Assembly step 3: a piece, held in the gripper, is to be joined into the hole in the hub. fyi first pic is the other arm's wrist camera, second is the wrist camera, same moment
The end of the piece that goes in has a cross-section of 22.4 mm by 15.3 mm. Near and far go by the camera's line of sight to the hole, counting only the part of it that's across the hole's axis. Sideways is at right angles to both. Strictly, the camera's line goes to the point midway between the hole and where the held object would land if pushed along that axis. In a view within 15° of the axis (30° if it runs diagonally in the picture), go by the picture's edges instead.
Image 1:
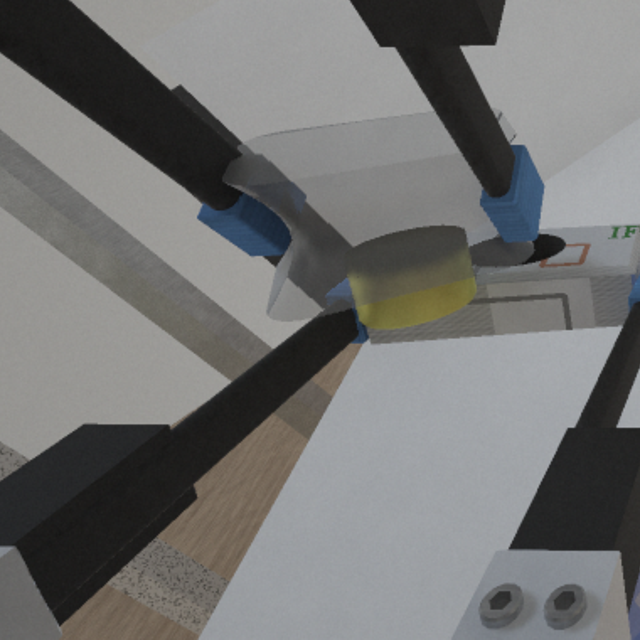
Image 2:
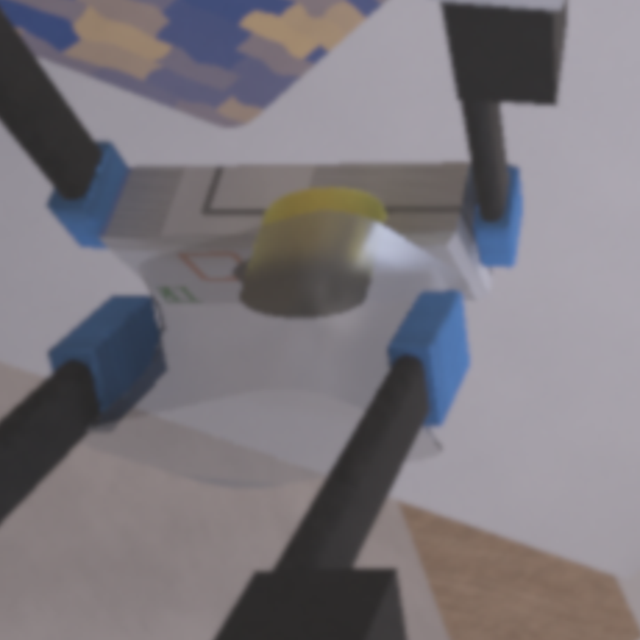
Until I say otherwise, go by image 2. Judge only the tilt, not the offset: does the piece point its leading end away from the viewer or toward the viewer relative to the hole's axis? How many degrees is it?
0°

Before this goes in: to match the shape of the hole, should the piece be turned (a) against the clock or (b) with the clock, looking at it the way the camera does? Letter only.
b

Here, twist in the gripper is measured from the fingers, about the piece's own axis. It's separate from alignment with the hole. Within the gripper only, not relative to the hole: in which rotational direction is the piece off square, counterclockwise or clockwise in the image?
Counterclockwise

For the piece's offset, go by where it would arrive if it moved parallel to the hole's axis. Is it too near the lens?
Yes

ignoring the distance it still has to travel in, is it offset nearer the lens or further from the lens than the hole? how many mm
nearer the lens, 28.0 mm
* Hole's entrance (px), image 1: (514, 249)
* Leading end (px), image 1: (421, 306)
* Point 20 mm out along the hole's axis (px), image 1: (502, 177)
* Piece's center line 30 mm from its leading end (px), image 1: (391, 180)
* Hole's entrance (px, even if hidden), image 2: (302, 276)
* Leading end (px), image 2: (325, 211)
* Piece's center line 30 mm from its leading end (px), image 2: (279, 385)
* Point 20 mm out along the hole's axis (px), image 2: (274, 380)
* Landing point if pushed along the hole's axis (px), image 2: (326, 210)
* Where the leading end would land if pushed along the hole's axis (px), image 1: (421, 307)

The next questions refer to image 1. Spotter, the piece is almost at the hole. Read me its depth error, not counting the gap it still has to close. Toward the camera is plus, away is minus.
+18.0 mm
